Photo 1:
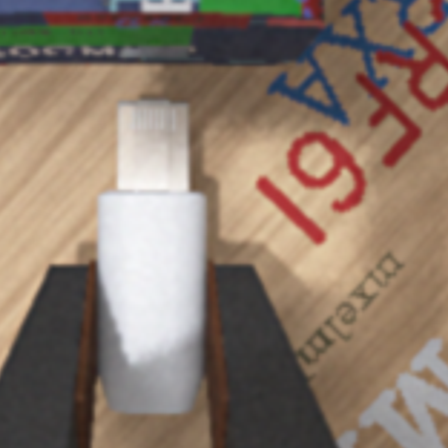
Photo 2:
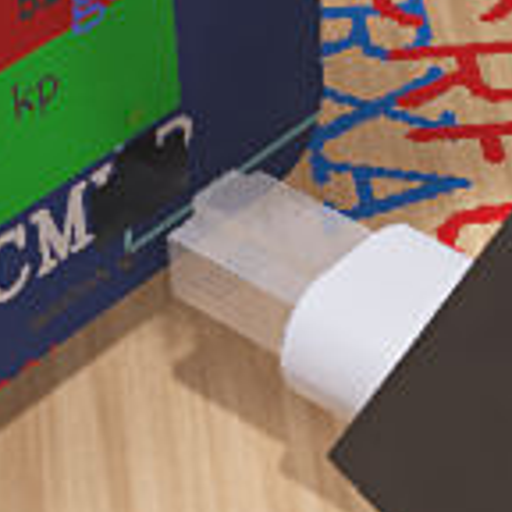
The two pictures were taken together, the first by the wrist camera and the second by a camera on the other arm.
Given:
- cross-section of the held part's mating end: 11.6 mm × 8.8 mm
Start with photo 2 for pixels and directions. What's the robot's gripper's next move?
It's lined up and straight, so slide it straight in.
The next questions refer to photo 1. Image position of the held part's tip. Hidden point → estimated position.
(153, 104)
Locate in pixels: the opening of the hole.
(154, 53)
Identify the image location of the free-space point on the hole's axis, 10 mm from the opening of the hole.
(153, 111)
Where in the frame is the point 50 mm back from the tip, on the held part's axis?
(150, 400)
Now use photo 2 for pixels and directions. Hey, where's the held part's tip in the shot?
(214, 230)
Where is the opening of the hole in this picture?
(140, 190)
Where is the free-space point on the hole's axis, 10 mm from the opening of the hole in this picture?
(224, 237)
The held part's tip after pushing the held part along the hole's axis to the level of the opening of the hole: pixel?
(139, 189)
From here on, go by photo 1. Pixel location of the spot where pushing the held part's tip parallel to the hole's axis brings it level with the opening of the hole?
(153, 52)
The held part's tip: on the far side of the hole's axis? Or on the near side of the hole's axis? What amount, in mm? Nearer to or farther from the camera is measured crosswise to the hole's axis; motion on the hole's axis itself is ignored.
near side, 0.1 mm
